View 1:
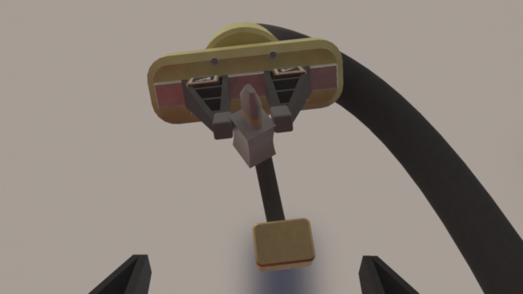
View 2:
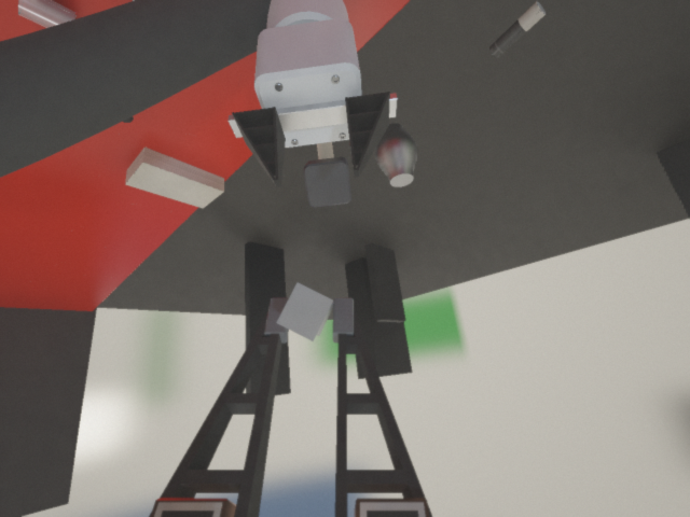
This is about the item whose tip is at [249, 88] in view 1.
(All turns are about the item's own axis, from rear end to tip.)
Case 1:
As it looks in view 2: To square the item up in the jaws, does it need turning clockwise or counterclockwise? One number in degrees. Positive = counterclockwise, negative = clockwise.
+26

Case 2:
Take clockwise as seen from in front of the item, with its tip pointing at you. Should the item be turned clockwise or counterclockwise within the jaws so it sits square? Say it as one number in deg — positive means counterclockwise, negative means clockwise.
-26

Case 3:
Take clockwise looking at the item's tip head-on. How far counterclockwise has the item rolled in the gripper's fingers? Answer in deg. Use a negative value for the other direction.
+26

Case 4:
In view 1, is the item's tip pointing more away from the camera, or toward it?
Toward

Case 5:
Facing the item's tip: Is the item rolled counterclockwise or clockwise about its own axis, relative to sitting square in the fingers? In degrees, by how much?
Counterclockwise, 26°
